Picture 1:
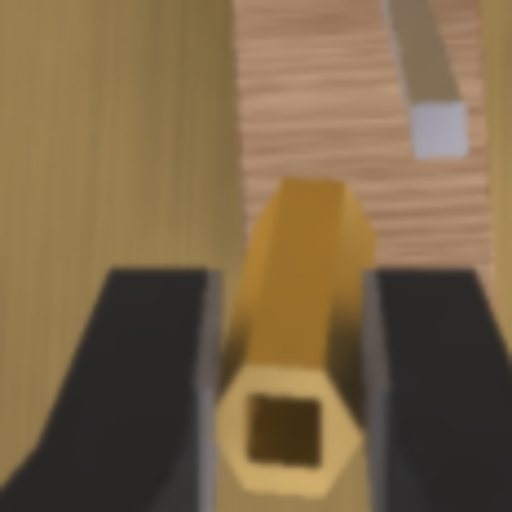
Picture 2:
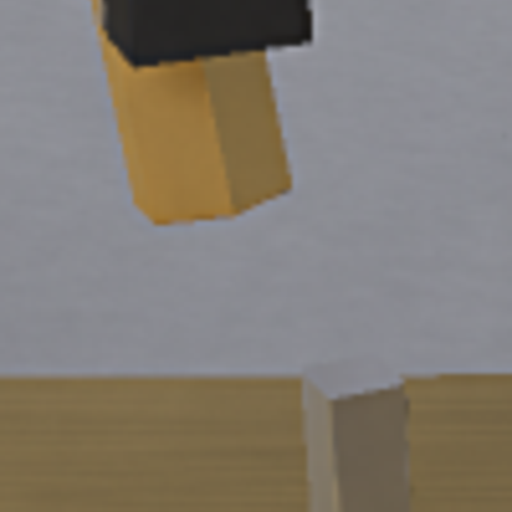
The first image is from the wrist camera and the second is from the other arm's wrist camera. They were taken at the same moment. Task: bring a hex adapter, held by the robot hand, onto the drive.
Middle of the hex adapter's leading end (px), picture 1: (315, 227)
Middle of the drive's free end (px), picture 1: (439, 130)
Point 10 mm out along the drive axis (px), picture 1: (450, 170)
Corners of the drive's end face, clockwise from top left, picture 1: (411, 105), (464, 102), (467, 155), (414, 158)
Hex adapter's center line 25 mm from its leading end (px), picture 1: (288, 399)
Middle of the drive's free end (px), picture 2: (352, 375)
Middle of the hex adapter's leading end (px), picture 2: (213, 199)
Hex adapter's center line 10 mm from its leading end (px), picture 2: (188, 81)
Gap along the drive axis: 10.3 mm
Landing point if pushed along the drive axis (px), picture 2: (222, 317)
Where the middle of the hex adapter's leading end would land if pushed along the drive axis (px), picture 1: (313, 182)
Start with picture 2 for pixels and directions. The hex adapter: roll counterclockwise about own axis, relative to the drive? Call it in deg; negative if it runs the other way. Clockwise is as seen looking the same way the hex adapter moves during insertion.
-3
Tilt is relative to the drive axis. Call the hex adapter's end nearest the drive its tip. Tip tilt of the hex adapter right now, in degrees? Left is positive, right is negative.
-7°
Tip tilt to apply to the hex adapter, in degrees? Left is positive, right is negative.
+7°
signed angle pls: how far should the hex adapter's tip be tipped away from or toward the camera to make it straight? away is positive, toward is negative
+5°
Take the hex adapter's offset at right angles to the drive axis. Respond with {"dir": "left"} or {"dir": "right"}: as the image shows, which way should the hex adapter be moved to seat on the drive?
{"dir": "right"}
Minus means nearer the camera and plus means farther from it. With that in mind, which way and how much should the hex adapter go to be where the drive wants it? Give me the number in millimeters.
-12.8 mm
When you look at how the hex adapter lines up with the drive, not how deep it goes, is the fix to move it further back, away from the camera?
No
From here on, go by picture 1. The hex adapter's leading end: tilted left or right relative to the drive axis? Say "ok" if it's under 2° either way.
Right
